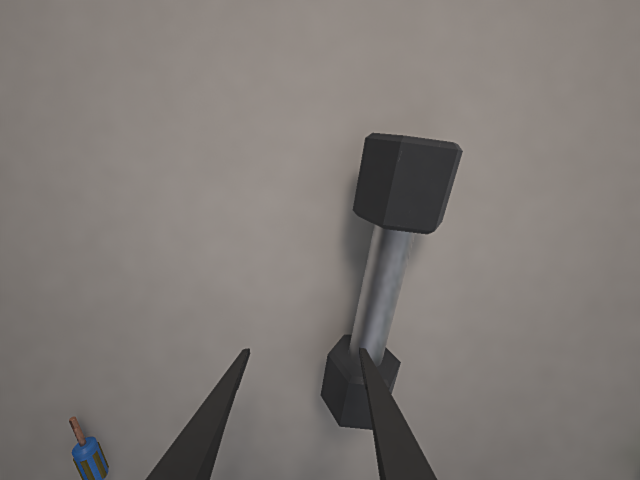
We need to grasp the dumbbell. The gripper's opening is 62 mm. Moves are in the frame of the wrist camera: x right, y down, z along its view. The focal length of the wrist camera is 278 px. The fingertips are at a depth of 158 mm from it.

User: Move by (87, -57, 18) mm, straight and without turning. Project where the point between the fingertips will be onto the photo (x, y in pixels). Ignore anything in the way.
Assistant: (443, 248)

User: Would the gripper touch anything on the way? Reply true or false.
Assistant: true

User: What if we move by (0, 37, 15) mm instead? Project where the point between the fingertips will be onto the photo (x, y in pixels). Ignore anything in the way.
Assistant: (305, 400)

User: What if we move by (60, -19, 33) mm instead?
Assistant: (394, 303)

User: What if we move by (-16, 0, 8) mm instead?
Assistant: (278, 344)

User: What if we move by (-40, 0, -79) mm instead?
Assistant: (147, 459)

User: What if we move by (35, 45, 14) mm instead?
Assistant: (361, 413)

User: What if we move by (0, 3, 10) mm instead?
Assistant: (305, 347)

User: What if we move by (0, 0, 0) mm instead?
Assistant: (303, 350)

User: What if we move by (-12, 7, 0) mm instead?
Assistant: (283, 362)
